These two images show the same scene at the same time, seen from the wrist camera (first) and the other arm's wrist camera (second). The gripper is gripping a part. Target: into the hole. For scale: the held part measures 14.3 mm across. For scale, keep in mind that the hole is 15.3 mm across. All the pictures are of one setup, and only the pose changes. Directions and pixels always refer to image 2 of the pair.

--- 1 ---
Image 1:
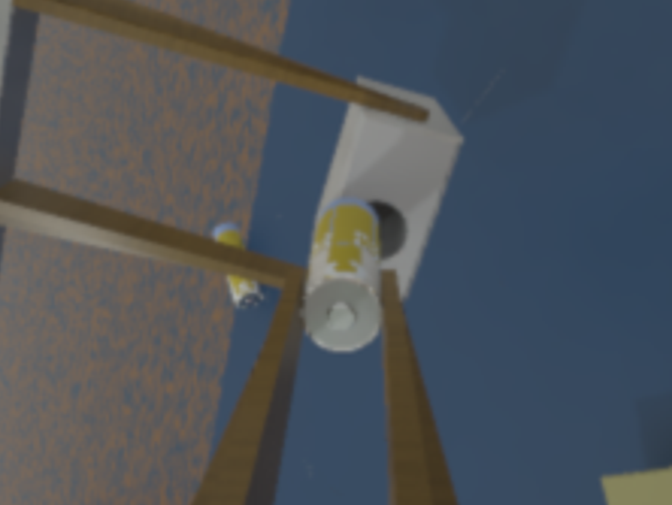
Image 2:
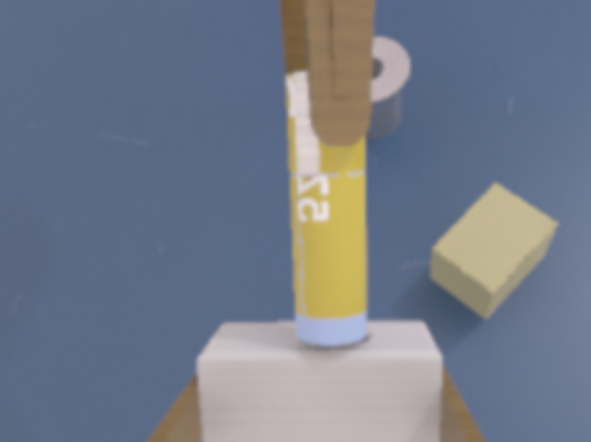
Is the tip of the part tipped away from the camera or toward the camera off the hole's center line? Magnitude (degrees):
away, 2°
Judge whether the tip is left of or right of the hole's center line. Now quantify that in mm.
left, 0.6 mm
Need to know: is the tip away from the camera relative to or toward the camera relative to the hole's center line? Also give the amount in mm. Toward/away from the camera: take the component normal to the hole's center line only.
toward, 7.3 mm
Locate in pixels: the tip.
(331, 335)
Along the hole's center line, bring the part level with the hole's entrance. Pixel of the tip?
(331, 345)
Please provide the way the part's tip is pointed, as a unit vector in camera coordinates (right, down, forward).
[0.03, 0.96, 0.28]
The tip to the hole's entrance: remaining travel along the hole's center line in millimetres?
2.2 mm

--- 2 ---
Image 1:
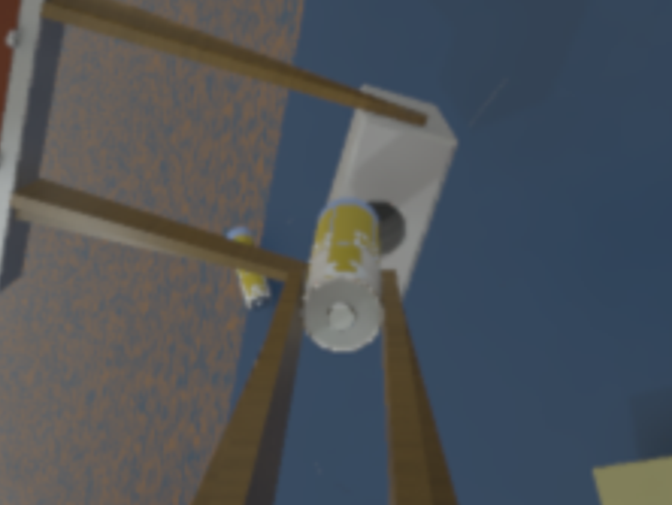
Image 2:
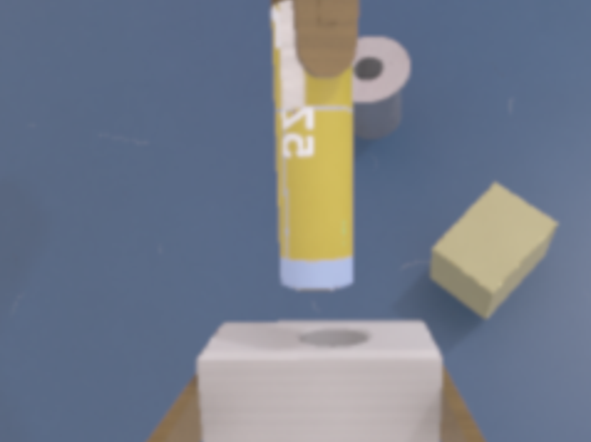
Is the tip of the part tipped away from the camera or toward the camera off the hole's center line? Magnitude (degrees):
0°
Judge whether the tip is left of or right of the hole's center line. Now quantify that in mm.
left, 3.4 mm
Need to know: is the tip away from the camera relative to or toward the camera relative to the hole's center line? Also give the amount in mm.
toward, 8.2 mm
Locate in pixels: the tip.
(317, 283)
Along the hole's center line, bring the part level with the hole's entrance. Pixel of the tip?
(318, 347)
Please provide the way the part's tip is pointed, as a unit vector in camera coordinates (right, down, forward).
[0.02, 0.97, 0.25]
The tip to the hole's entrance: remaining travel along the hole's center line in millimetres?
13.4 mm

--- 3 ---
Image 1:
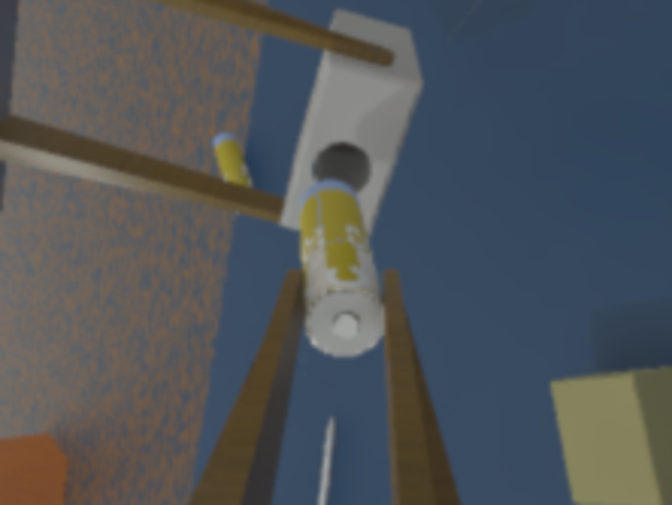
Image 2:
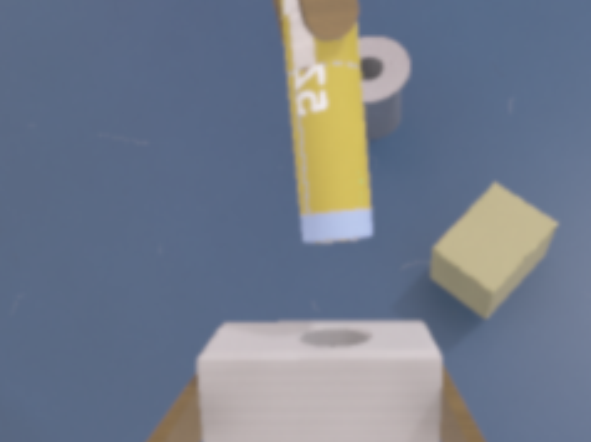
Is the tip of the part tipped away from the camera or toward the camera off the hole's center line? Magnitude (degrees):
toward, 5°
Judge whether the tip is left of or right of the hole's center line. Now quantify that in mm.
right, 1.0 mm
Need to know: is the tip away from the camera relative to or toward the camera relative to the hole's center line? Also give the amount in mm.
toward, 2.5 mm
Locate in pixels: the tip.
(337, 239)
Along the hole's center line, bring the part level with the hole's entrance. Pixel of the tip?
(339, 338)
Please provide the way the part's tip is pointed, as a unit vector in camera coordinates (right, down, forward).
[0.09, 0.98, 0.17]
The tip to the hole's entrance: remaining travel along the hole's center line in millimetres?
21.2 mm

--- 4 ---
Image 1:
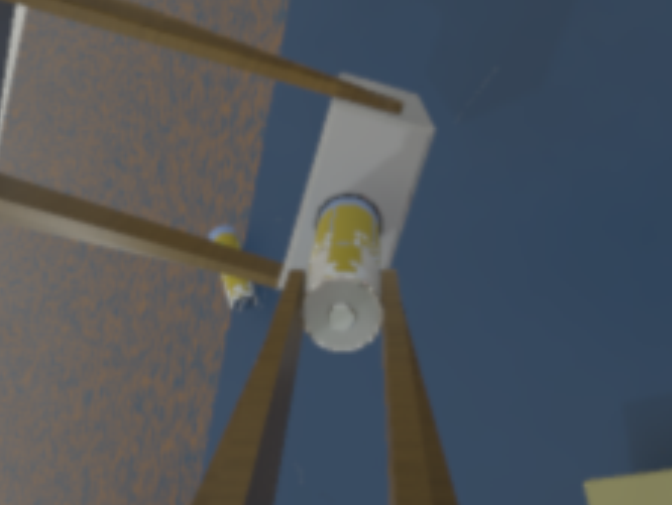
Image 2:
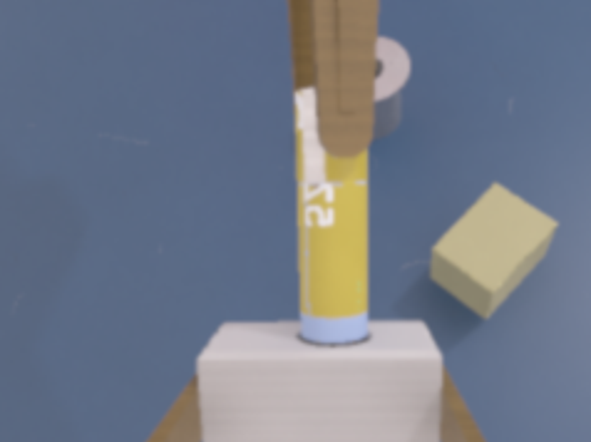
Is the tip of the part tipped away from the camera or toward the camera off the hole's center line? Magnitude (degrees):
0°
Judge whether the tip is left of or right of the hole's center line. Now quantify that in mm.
0.0 mm
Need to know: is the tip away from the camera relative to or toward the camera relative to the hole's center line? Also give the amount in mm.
0.0 mm
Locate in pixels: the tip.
(334, 334)
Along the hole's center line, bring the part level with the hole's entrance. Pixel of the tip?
(334, 335)
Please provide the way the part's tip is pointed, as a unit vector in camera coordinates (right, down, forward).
[0.02, 0.97, 0.25]
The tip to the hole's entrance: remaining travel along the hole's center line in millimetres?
0.2 mm

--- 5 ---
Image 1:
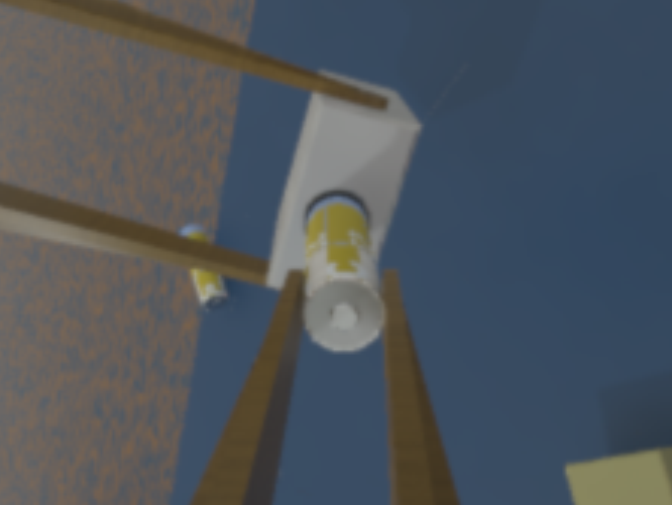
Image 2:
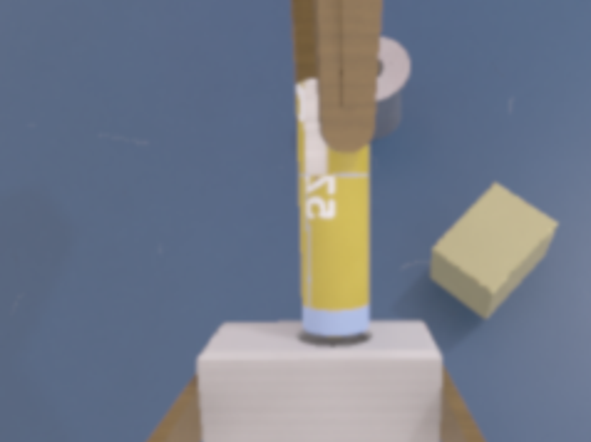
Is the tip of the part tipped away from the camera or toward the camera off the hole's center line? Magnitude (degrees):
0°
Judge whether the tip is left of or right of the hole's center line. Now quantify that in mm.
right, 0.4 mm
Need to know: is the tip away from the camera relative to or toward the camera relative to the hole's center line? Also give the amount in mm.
away, 0.1 mm
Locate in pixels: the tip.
(335, 327)
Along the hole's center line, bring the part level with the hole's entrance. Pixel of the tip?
(336, 335)
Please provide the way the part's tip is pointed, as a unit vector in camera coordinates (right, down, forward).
[0.02, 0.97, 0.25]
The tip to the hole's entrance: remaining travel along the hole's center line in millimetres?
1.7 mm
